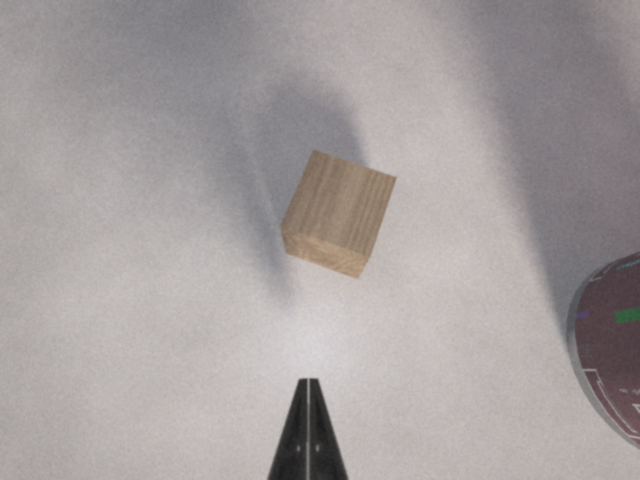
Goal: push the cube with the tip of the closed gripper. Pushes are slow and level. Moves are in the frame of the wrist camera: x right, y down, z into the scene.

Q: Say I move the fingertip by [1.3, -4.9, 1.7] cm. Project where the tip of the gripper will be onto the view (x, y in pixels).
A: [349, 226]

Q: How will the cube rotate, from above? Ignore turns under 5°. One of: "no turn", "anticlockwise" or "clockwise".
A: anticlockwise

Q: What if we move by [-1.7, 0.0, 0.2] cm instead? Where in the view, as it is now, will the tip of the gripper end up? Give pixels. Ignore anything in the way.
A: [248, 394]
